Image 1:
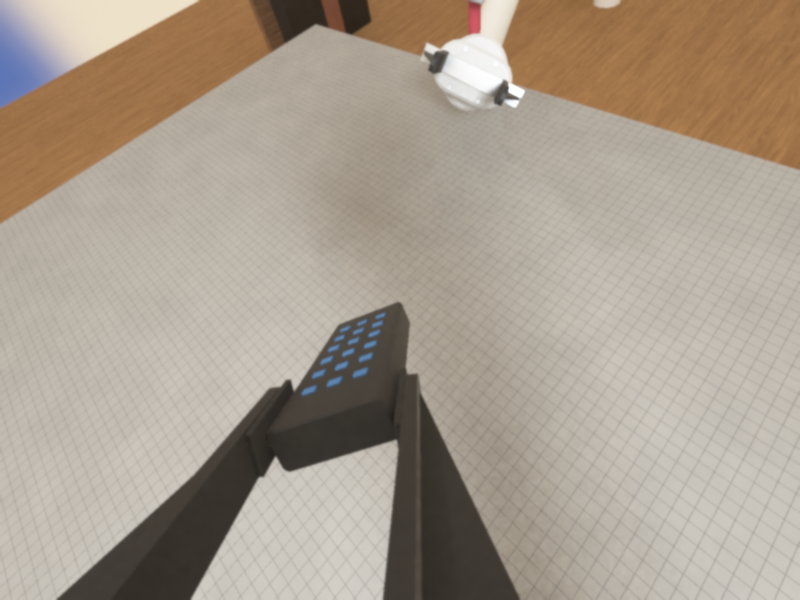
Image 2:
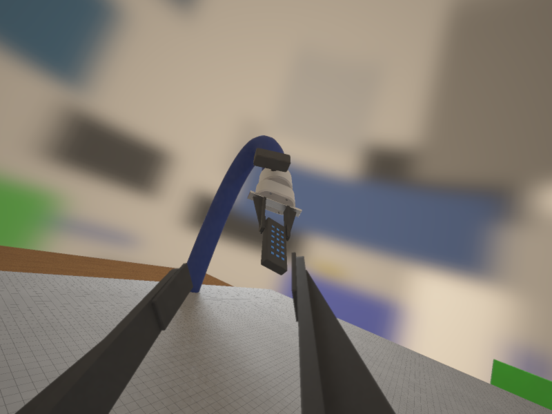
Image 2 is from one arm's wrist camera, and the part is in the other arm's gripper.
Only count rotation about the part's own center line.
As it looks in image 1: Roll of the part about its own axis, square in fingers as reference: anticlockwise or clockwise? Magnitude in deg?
anticlockwise, 14 degrees

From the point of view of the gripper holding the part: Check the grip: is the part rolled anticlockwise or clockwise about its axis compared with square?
anticlockwise

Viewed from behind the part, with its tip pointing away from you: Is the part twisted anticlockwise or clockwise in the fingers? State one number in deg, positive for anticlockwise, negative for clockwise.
14

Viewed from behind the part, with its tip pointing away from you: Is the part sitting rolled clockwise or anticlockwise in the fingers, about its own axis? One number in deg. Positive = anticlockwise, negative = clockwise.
14

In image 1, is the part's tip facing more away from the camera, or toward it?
away
